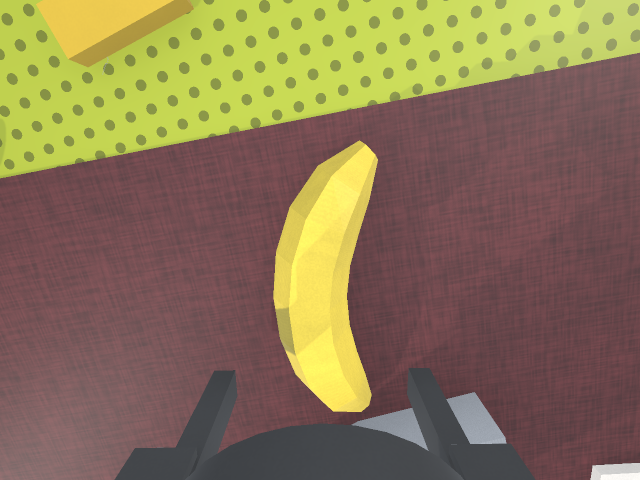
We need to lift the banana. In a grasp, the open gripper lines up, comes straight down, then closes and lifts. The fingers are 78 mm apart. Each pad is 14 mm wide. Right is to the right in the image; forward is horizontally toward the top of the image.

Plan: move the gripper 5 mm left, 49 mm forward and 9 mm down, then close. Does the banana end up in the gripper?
Yes

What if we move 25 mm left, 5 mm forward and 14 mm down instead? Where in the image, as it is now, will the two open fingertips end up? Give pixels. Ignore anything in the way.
[193, 354] and [350, 352]
